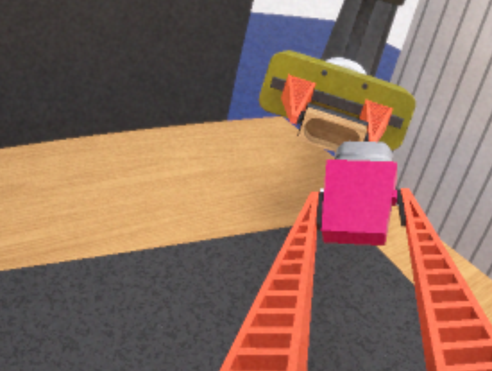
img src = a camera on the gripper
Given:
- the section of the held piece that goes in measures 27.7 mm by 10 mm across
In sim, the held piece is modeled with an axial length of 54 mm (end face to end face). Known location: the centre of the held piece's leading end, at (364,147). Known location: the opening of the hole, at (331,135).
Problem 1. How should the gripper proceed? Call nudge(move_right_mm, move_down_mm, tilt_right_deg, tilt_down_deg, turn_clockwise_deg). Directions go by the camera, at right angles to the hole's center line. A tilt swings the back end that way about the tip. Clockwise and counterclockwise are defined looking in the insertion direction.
nudge(-16.9, -1.3, 7, -31, 20)
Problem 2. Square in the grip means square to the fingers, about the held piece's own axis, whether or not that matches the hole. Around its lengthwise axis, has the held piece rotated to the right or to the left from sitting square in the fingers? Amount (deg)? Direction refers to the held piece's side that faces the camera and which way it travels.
left, 1°
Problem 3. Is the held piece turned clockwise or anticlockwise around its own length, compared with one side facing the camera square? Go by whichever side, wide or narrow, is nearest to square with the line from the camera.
anticlockwise
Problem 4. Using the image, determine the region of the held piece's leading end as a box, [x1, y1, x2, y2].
[341, 141, 388, 154]
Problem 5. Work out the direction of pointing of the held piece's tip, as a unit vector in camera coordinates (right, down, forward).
[0.09, -0.77, 0.63]
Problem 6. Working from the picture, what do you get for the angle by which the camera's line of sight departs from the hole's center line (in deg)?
12°
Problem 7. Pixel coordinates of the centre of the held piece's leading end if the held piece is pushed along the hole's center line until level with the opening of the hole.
(363,137)
